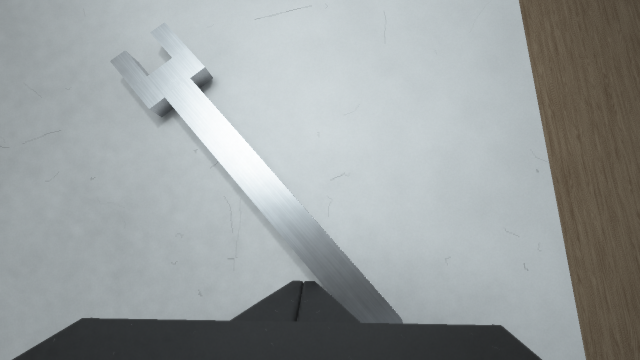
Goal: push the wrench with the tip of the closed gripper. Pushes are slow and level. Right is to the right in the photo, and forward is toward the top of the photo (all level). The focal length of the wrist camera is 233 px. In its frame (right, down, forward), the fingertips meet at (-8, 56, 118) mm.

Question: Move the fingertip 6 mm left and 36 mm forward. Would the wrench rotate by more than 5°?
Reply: Yes.

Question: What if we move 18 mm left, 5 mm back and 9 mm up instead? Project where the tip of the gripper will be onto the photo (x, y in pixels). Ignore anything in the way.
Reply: (263, 307)

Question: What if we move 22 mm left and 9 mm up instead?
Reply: (254, 296)

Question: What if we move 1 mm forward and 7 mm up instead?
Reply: (302, 292)
